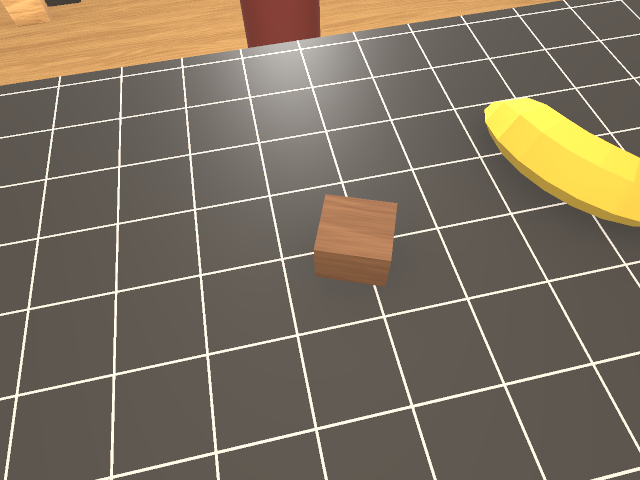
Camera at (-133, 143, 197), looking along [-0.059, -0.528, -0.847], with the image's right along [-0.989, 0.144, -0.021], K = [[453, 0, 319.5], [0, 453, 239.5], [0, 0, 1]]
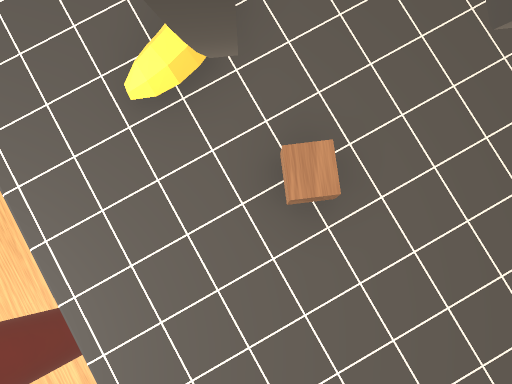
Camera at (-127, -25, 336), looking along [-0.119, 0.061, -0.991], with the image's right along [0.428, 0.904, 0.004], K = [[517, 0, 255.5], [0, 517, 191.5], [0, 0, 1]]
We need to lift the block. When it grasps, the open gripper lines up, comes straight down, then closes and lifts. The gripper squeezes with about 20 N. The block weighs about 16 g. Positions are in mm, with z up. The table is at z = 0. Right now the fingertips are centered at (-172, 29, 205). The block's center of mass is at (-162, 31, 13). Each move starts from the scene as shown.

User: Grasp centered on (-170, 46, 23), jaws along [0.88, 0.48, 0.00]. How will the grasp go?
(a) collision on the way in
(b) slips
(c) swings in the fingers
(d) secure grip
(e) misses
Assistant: b

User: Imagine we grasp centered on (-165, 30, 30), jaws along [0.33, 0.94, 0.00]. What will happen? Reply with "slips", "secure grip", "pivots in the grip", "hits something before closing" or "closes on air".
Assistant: closes on air

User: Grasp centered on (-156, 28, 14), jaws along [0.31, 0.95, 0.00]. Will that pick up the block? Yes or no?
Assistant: Yes

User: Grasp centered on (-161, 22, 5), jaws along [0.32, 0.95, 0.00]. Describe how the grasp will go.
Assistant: It's held firmly, and lifts cleanly.

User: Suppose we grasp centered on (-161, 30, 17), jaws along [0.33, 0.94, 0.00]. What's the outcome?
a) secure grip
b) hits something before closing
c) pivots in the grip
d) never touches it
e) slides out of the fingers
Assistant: a
